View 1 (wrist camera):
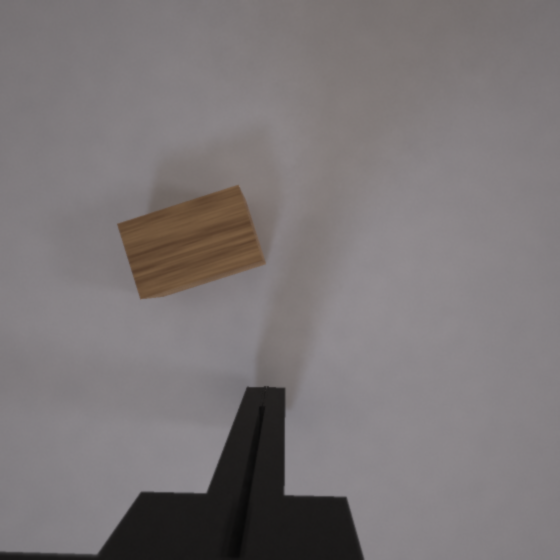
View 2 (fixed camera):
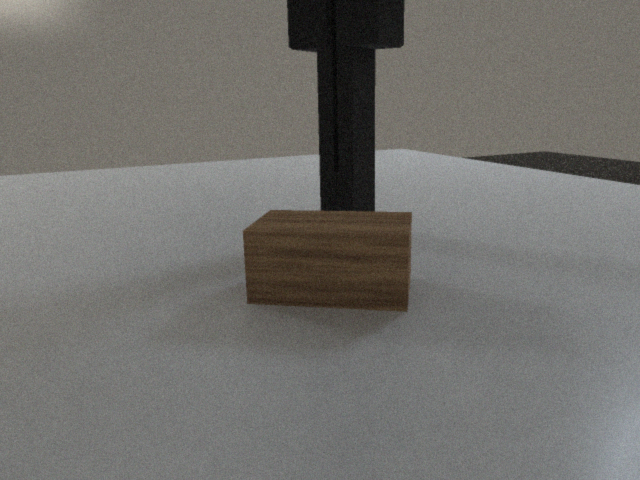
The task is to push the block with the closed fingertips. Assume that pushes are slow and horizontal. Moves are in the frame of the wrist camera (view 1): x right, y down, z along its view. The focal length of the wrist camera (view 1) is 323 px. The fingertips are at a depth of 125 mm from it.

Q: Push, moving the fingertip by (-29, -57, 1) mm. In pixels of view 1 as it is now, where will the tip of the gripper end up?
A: (192, 266)

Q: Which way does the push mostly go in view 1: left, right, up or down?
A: up

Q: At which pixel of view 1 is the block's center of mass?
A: (197, 245)

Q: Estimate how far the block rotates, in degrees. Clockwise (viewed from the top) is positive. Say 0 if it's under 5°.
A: 19

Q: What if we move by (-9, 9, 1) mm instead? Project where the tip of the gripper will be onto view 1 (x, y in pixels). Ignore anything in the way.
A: (244, 433)
